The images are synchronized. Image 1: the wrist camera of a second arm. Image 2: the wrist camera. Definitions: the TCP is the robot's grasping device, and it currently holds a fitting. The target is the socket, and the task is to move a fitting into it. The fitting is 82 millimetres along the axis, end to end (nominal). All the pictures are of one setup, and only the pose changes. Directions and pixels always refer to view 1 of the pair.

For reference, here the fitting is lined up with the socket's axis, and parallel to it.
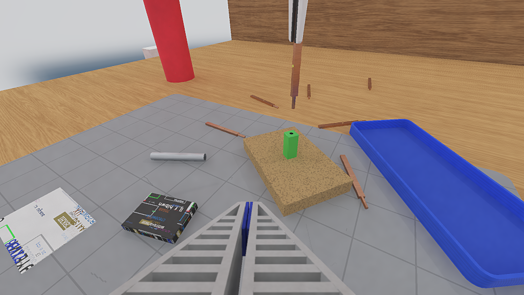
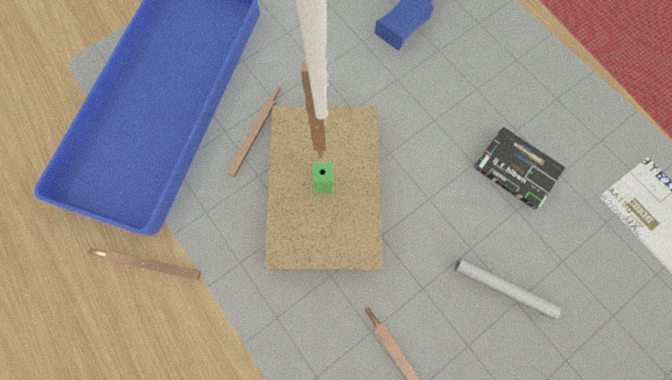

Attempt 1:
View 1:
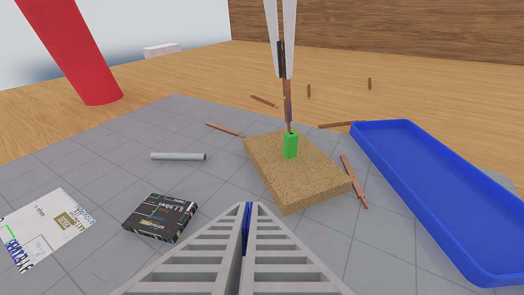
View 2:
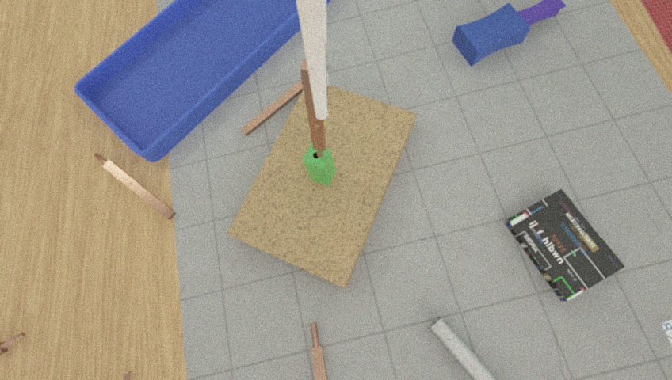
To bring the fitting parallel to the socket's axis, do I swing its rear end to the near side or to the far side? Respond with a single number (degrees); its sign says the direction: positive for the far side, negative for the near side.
2
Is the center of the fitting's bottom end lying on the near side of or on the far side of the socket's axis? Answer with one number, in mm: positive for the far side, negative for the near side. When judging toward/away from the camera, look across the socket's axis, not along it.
-1.5
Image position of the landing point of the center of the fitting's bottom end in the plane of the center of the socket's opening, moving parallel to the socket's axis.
[288, 134]

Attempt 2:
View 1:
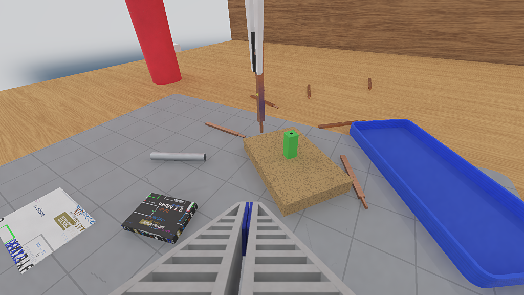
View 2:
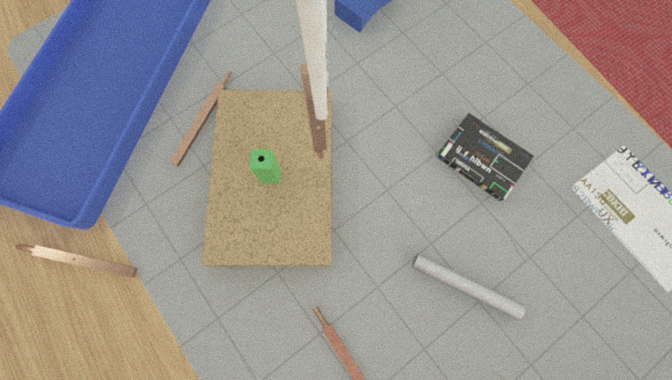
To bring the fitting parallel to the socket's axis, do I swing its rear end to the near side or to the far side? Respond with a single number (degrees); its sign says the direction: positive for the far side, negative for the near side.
0
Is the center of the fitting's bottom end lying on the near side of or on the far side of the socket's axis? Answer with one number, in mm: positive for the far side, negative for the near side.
-13.5
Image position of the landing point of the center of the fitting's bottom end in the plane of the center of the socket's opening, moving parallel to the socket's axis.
[261, 139]

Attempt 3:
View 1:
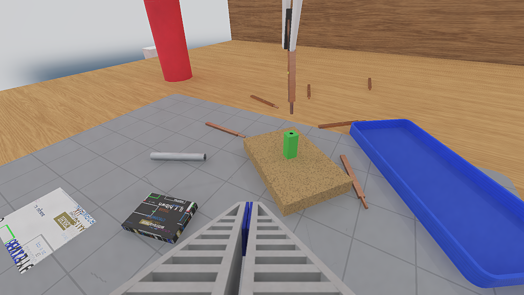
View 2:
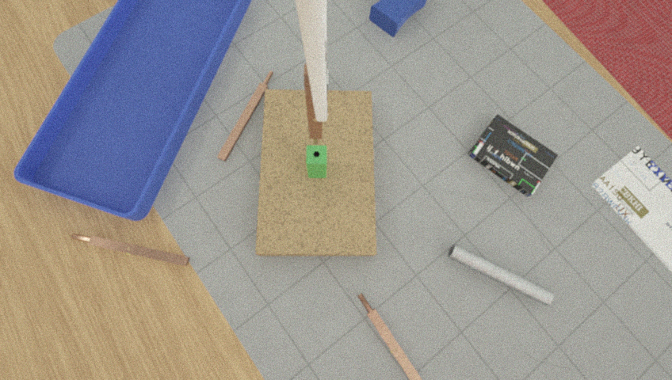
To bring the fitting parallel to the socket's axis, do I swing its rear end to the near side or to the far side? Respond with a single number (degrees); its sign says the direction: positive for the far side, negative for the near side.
-5
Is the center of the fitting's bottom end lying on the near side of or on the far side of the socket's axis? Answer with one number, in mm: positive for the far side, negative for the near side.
1.2
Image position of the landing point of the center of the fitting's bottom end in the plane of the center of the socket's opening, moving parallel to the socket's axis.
[290, 132]

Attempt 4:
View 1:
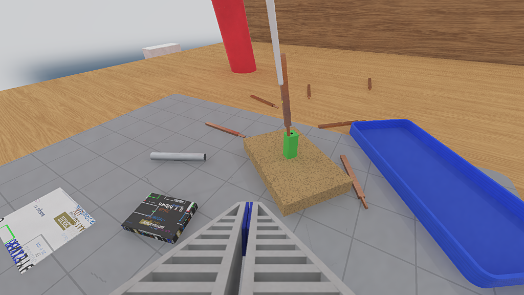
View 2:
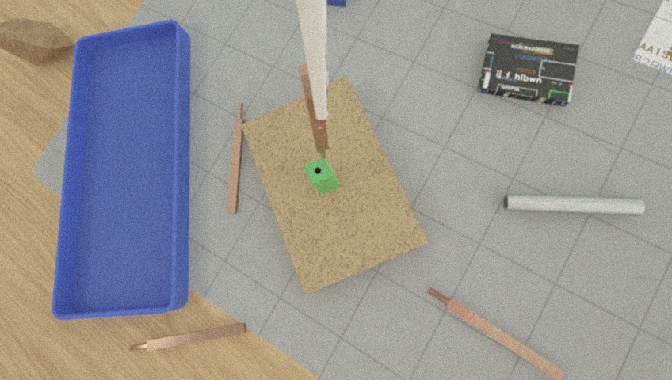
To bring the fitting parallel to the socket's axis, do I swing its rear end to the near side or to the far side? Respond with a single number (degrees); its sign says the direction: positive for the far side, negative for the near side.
5
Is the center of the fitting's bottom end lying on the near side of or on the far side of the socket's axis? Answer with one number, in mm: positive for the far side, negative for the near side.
-7.8
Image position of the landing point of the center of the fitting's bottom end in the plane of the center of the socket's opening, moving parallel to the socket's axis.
[288, 137]

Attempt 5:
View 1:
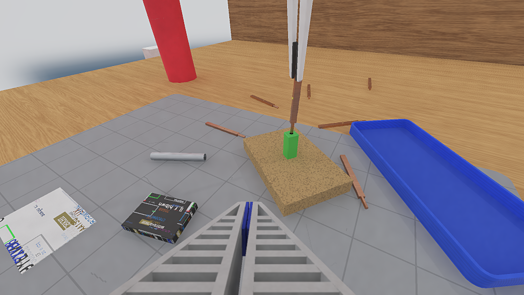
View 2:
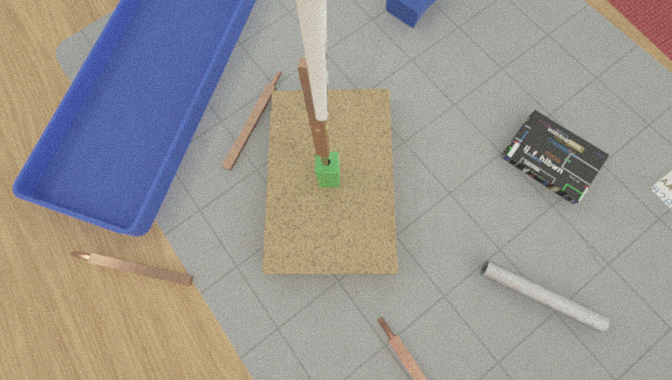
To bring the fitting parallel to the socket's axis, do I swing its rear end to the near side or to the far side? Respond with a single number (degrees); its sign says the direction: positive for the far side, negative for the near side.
3
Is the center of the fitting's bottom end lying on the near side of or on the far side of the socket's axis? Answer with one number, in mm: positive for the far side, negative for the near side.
1.2
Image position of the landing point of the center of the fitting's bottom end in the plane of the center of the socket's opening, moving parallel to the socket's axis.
[291, 132]
